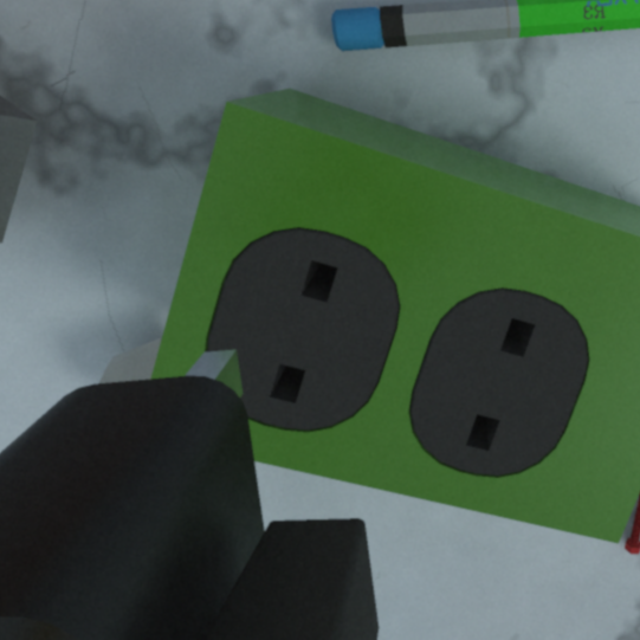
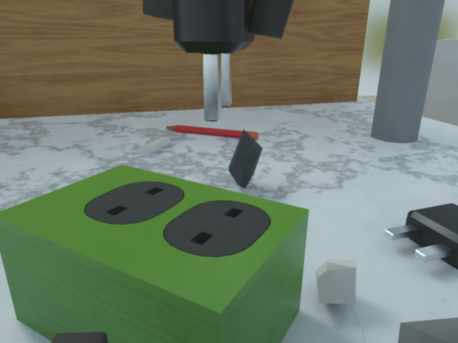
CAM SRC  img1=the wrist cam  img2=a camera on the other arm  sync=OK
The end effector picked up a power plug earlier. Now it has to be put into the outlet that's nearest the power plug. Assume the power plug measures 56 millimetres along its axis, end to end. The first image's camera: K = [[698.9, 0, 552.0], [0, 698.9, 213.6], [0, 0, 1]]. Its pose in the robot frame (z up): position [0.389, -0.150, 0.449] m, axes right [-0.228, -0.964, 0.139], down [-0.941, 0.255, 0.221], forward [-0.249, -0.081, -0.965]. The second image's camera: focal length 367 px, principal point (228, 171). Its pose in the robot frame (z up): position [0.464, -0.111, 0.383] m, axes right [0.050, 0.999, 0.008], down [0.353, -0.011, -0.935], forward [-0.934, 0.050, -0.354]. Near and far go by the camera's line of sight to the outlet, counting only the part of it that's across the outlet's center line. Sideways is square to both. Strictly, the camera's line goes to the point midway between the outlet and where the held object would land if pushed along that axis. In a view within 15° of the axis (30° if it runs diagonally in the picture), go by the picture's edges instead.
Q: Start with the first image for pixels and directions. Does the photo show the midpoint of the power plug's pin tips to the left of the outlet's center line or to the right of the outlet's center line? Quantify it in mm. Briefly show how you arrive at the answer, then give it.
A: Tip at (236, 446), outlet at (303, 333)
Gap along the axis ≈ 41.6 mm
Pushed straight in, it lands at (300, 329)
Its miss has a component of 4.5 px to the left
Scale that way ≈ 5.33 px/mm
Offset = 4.5 / 5.33 = 0.8 mm
Final answer: Left, 0.8 mm

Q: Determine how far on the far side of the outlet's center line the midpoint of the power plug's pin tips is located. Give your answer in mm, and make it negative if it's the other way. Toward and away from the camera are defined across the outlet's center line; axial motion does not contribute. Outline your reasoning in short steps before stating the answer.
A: The first image: tip at (236, 446), outlet at (303, 333)
The second image: tip at (219, 111), outlet at (218, 224)
Let g be the gap along the axis, d the offset away from the first image's camera, and s the offset to the right in the first image
s ≈ -0.8 mm
In the first image it looks 16.9 mm out along the axis: 0.42 g + 0.91 d + 0.01 s = 16.9
In the second image it looks 36.0 mm out along the axis: 0.88 g + 0.36 d + 0.32 s = 36.0
Solving: g = 41.4 mm, d = -0.5 mm
Final answer: -0.5

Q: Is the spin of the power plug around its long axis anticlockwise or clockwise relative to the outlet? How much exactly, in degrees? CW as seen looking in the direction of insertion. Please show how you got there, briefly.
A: Across its tip, its midline runs from (220, 447) to (251, 444)
Matched to the outlet, that would run from (221, 442) to (251, 449)
So it's rolled about 22° anticlockwise
Final answer: Anticlockwise, 22 deg
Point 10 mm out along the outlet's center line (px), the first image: (291, 354)
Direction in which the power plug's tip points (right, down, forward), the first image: [-0.14, -0.22, 0.97]
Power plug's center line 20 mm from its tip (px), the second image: (219, 46)
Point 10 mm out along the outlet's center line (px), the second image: (218, 199)
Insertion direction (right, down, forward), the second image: [-0.01, 0.94, 0.35]
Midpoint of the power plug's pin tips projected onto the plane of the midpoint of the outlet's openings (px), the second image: (219, 225)

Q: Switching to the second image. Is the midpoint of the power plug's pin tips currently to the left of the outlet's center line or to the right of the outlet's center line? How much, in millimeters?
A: Right, 0.3 mm
